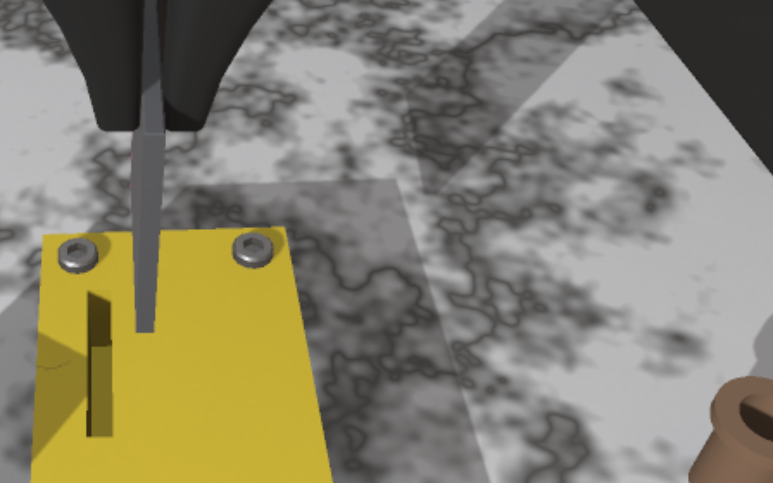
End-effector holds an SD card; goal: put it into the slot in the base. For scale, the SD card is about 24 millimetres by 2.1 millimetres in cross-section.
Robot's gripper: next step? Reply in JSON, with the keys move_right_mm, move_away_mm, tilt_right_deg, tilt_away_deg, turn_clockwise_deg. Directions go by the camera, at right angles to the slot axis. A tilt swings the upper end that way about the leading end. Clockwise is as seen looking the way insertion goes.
{"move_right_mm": -6.0, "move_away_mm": 0.9, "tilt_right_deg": -2, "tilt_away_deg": 5, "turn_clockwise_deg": 0}

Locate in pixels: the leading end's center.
(141, 253)

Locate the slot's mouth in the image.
(99, 358)

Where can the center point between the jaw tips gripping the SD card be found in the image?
(147, 79)

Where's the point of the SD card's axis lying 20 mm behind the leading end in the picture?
(146, 136)

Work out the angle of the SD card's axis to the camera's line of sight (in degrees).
40

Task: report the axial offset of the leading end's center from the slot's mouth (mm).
21.1

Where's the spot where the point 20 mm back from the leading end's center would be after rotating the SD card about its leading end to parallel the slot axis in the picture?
(139, 126)

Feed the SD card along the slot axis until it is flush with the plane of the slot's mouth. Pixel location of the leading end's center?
(143, 362)
